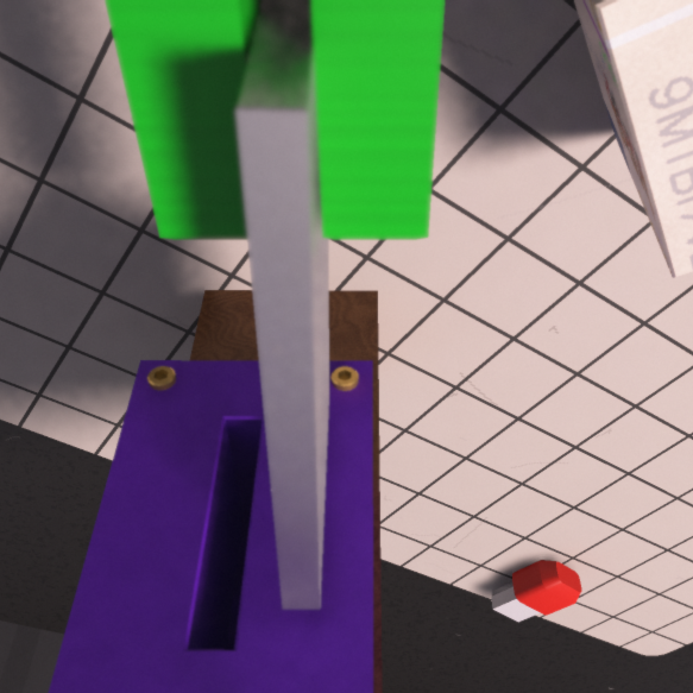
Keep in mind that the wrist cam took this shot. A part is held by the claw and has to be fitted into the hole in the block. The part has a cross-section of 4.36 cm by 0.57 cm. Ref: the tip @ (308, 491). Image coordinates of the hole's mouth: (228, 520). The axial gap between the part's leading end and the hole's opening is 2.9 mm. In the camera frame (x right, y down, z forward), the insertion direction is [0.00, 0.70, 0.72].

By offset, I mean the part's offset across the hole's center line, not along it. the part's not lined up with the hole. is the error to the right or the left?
to the right

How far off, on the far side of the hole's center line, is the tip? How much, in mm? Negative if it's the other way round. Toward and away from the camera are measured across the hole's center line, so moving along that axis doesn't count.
0.8

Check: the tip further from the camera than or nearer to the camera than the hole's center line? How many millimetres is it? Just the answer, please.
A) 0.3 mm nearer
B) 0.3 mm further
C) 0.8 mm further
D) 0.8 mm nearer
C

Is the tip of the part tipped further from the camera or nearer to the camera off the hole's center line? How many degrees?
nearer, 0.7 degrees

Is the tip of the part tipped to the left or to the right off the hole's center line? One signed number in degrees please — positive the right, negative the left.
-1.8

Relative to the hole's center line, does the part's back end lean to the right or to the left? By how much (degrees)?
right, 1.8 degrees

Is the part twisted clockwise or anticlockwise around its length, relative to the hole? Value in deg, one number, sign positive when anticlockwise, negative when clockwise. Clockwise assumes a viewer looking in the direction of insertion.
0.2
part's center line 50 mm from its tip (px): (299, 261)
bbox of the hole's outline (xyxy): [186, 417, 262, 648]
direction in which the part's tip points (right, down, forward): [-0.03, 0.71, 0.70]
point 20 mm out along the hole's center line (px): (212, 448)
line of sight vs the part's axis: 35.4 degrees
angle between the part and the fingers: 2.0 degrees
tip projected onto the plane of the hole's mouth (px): (309, 500)
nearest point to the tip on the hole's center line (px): (226, 510)
